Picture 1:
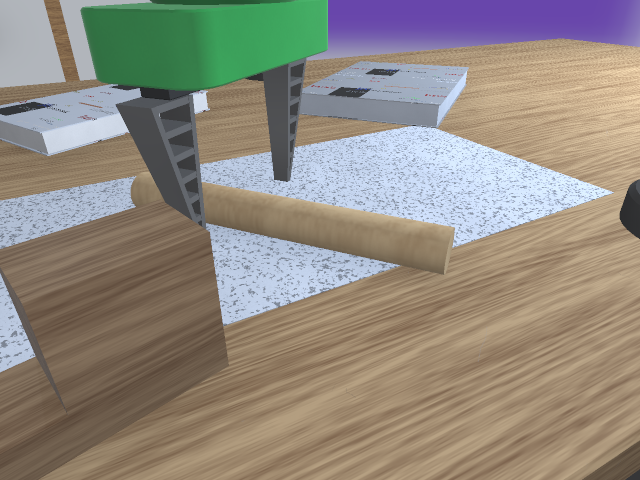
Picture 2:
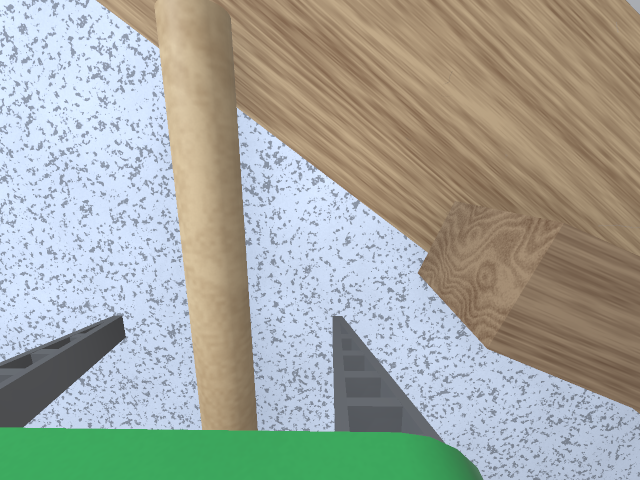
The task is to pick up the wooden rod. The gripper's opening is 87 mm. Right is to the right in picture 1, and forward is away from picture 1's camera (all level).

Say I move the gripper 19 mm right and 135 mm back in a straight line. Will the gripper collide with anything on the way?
Yes
